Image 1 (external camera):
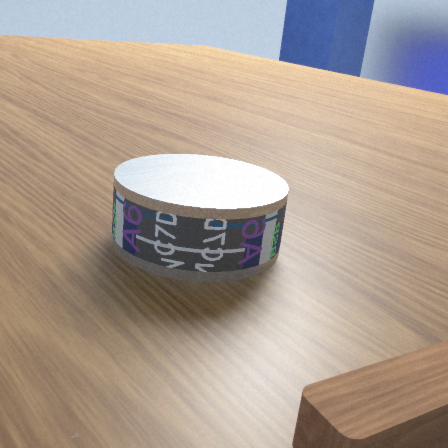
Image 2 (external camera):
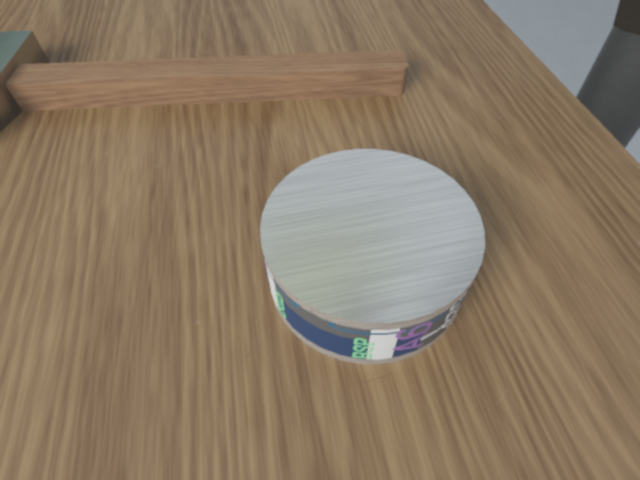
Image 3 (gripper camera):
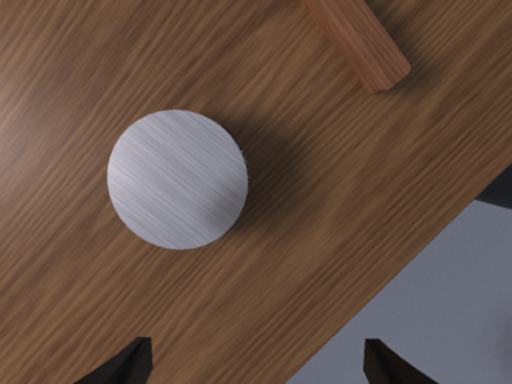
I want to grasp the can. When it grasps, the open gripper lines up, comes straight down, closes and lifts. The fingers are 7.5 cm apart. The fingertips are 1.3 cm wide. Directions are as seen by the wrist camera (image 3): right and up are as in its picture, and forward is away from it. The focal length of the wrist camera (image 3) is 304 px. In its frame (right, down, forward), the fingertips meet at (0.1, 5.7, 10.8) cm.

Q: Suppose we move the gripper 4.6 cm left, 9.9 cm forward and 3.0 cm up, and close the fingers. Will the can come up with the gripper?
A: No.

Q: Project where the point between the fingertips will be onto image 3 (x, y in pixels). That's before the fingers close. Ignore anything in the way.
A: (189, 232)

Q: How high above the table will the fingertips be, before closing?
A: 1.8 cm

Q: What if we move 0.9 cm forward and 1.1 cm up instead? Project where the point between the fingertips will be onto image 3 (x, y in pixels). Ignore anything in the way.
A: (257, 311)

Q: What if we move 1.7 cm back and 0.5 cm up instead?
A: (258, 366)
